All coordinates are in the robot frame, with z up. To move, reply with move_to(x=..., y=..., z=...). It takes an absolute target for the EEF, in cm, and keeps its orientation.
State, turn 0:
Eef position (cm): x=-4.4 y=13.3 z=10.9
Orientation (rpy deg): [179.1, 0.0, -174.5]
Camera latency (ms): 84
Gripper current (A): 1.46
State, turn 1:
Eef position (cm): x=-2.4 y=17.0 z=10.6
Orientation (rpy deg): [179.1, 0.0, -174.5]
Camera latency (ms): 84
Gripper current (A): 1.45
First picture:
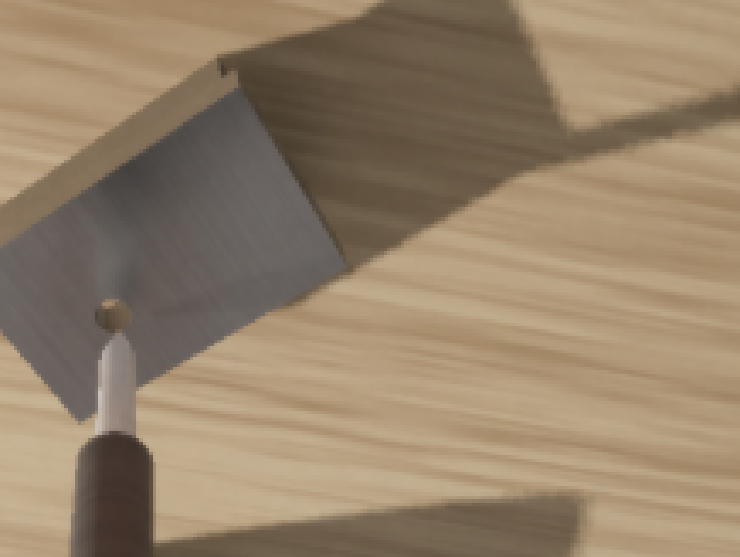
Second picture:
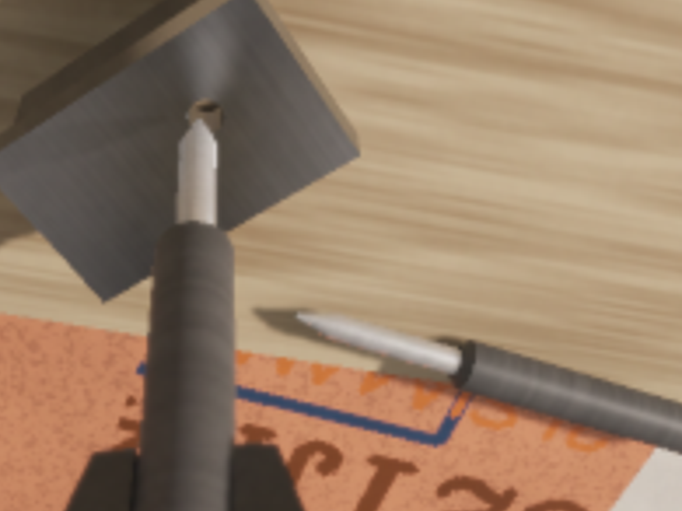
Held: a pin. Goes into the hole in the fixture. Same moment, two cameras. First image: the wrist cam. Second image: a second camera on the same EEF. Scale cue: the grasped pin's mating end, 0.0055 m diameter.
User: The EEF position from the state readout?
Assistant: x=-2.4 y=17.0 z=10.6
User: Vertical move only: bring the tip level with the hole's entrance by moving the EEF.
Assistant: move_to(x=-2.4, y=17.0, z=10.3)
